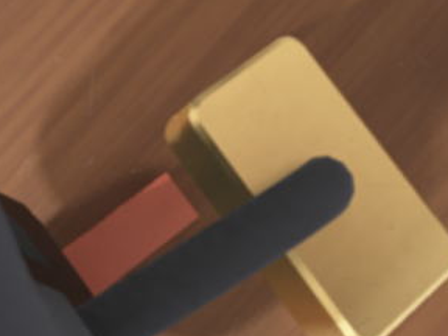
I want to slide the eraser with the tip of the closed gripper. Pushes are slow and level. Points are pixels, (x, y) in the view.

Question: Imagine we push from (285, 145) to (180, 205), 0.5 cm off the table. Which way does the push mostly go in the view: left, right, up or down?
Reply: left

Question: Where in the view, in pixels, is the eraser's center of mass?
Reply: (128, 234)

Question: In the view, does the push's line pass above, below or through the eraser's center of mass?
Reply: Through it

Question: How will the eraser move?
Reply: It slides along with almost no turn.
